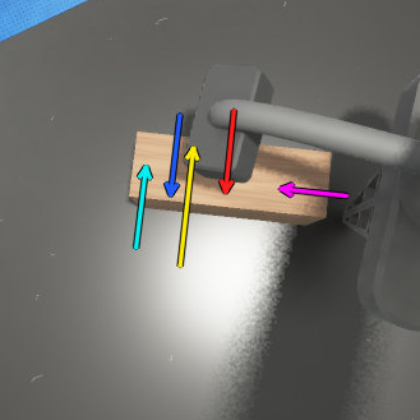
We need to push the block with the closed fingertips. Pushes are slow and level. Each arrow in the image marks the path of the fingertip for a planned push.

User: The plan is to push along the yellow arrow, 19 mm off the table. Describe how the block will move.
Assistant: It slides, and turns clockwise by about 45° (seen from above).
